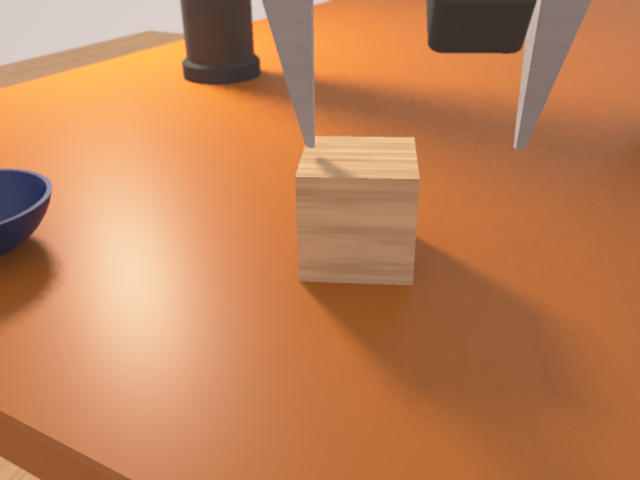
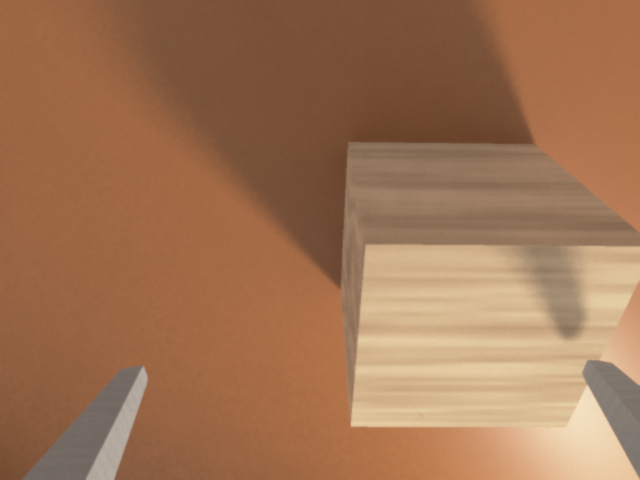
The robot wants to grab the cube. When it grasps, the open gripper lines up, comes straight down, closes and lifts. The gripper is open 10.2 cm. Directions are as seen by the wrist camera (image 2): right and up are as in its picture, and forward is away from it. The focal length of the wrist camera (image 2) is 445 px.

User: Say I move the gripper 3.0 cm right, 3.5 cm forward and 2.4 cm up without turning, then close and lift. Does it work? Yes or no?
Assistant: Yes

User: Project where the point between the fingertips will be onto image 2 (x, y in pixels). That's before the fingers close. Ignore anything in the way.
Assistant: [448, 258]

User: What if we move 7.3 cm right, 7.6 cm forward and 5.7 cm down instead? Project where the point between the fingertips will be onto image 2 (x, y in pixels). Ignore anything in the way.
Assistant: [527, 454]

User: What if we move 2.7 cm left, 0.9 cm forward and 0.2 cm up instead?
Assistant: [255, 352]

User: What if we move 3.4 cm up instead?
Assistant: [365, 222]

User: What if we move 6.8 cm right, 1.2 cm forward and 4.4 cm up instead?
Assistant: [622, 187]
